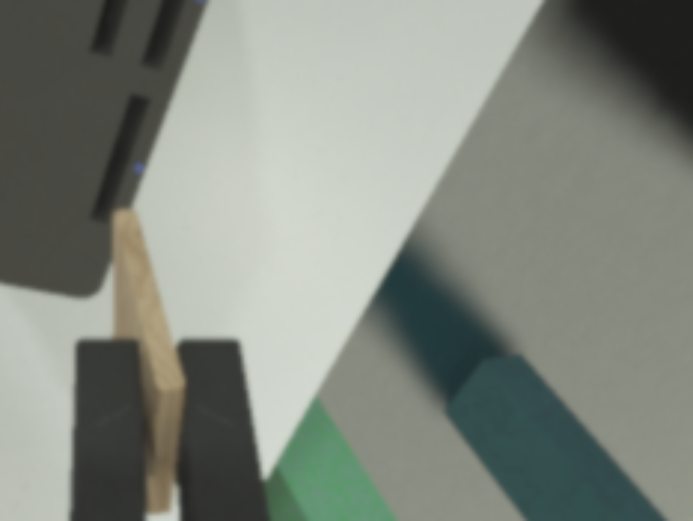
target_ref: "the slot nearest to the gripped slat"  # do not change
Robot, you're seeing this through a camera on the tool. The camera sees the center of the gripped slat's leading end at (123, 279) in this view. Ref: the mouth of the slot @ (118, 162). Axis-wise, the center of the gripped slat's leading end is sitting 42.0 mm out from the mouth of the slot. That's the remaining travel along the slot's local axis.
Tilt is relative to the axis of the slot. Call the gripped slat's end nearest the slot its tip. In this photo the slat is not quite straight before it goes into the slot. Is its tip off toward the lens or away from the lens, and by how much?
Toward the lens, 2°
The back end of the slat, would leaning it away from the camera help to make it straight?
No
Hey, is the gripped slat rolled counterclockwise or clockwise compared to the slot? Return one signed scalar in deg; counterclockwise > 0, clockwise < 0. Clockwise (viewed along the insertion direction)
16
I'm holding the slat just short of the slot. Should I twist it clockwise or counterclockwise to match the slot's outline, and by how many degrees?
Clockwise, 16 degrees.
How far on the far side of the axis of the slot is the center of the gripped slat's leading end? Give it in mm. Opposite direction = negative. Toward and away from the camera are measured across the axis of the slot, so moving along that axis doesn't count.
1
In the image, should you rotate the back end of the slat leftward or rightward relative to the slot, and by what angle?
Leftward, 5°
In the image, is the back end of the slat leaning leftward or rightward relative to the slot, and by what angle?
Rightward, 5°
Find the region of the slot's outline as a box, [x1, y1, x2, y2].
[89, 93, 151, 223]
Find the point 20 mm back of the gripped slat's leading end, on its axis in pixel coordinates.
(139, 348)
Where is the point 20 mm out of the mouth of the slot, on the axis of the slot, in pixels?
(124, 211)
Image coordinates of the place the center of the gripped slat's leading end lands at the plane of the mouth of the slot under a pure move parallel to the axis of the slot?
(111, 166)
